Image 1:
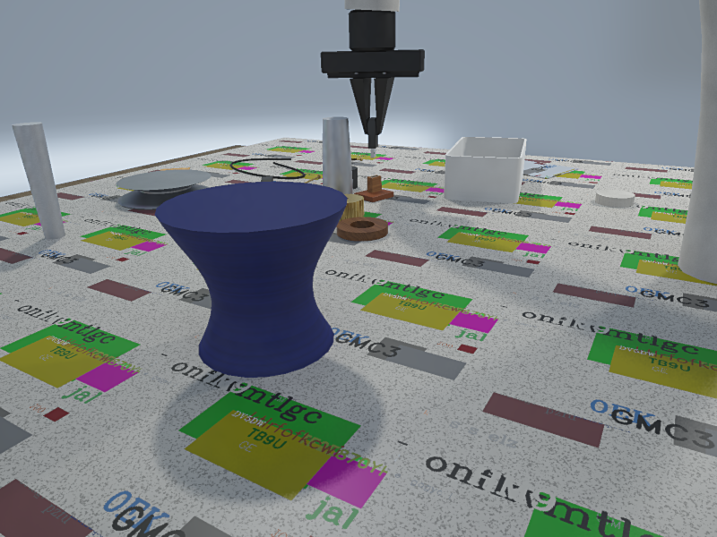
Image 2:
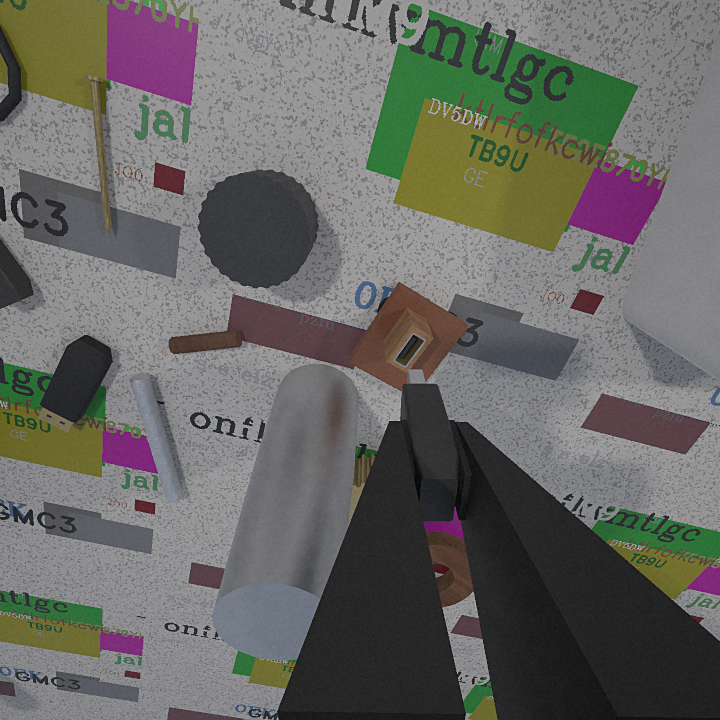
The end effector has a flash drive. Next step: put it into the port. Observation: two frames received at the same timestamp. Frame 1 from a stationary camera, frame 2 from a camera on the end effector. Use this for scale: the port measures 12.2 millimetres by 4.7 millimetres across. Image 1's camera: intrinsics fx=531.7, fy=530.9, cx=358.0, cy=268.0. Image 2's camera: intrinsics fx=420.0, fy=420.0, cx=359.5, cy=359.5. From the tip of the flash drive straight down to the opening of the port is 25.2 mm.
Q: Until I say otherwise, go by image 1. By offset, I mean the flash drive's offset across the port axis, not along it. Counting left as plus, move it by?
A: -0.9 mm

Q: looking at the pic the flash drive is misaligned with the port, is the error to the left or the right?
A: to the left

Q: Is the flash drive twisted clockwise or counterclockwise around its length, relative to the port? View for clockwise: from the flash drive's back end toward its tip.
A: Counterclockwise

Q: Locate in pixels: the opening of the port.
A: [374, 176]

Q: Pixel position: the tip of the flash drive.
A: [373, 156]

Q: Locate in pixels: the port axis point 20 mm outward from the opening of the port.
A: [374, 160]

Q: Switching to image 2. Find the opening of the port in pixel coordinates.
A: [409, 350]

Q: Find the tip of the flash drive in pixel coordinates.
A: [414, 386]

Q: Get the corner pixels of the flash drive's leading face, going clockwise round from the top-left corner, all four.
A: [407, 369], [422, 369], [420, 402], [405, 402]

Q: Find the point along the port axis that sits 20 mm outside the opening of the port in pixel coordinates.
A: [415, 376]

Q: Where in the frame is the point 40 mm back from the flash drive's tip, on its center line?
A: [432, 474]

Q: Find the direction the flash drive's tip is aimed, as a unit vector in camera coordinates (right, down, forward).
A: [0.01, -0.45, 0.89]

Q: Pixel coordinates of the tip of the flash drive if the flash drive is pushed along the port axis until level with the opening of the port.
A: [407, 351]

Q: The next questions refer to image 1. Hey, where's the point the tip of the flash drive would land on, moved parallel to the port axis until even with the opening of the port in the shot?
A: [373, 176]
